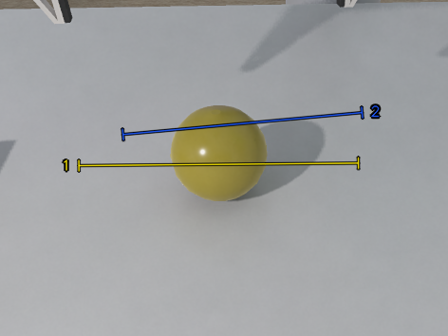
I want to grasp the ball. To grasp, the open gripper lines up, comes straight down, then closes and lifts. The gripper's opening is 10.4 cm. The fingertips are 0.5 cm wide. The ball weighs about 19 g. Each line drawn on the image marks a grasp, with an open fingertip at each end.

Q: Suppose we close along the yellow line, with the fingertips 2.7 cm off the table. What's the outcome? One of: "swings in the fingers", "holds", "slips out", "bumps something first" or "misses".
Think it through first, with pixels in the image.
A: Open fingertips: (78, 165) and (358, 163)
Way in: clear.
The fingers overlap it by 0.5 cm from their tips.
They meet a corner or a slope.
That's too steep for friction to hold.
Answer: slips out
